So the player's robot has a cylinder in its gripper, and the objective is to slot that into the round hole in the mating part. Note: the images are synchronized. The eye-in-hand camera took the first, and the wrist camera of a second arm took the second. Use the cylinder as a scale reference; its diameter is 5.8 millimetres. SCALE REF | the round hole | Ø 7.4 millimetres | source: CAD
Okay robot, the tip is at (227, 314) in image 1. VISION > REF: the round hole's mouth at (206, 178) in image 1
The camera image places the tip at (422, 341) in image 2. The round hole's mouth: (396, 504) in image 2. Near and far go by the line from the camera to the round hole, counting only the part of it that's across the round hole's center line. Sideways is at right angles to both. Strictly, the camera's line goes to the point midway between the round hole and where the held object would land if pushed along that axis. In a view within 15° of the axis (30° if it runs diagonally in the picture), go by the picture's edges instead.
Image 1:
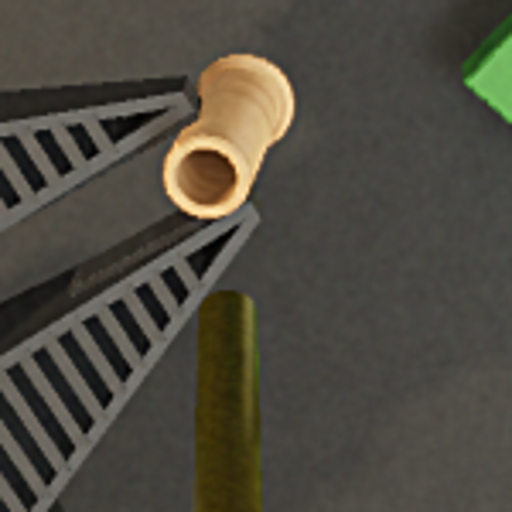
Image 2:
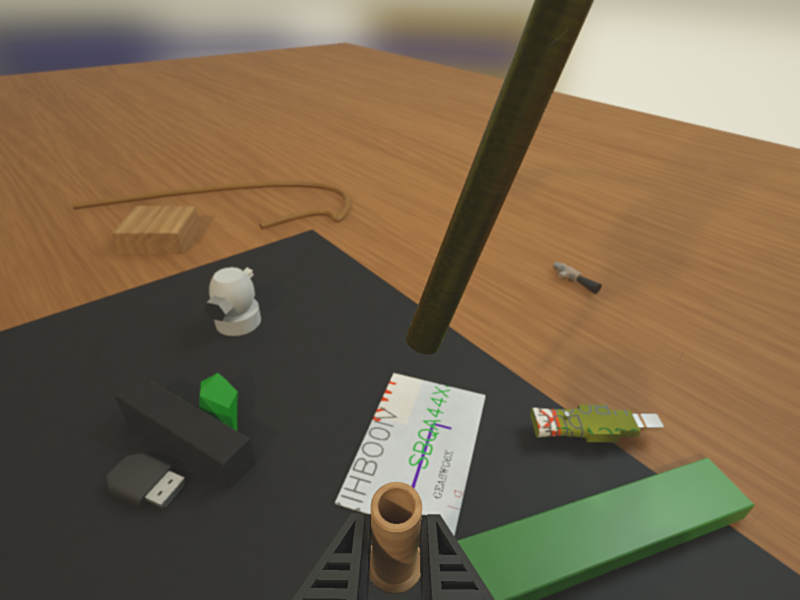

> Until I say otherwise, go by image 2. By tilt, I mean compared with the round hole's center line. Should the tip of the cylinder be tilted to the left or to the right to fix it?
The tip should be tilted to the right.

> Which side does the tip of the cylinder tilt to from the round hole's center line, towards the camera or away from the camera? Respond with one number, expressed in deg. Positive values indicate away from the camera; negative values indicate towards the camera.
-3

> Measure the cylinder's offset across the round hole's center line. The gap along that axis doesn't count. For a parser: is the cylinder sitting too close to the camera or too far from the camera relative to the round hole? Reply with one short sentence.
It is too far from the camera.

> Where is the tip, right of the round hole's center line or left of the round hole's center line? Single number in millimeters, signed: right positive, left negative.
3.1

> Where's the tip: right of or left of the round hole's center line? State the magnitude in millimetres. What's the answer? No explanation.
Right, 3.1 mm
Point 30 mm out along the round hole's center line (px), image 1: (152, 286)
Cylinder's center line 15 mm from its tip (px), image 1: (227, 417)
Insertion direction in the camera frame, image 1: [0.15, -0.34, 0.93]
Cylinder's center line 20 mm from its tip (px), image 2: (465, 239)
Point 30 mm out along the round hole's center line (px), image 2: (399, 412)
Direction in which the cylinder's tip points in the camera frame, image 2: [-0.27, 0.77, 0.58]
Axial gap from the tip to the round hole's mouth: 37.8 mm
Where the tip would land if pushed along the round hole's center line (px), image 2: (413, 467)
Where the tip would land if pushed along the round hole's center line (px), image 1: (281, 171)

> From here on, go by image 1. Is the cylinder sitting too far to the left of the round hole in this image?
No

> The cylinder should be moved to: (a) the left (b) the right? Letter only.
a
